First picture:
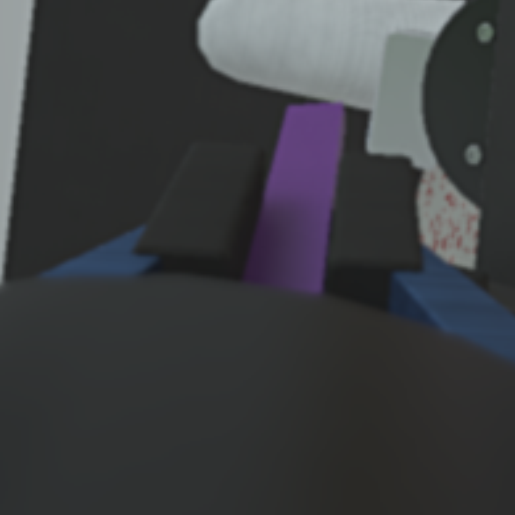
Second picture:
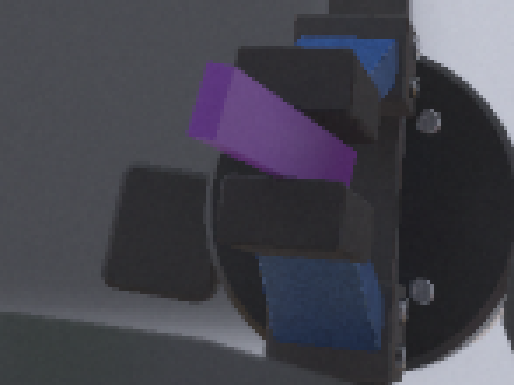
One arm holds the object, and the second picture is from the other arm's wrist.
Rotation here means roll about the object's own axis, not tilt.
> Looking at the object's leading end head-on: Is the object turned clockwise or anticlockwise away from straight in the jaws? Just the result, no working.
clockwise

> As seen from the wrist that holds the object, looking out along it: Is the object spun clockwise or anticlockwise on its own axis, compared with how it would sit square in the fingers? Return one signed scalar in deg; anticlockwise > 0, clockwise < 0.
10

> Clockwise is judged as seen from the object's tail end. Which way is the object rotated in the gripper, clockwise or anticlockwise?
anticlockwise
